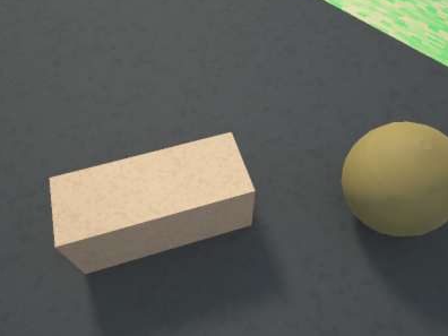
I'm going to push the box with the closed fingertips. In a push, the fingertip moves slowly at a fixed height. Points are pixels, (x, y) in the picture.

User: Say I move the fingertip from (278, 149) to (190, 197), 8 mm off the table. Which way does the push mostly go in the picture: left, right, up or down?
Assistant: left

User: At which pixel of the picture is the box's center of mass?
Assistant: (158, 203)

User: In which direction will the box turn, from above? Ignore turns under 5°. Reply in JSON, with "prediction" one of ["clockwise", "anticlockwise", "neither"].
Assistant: {"prediction": "neither"}
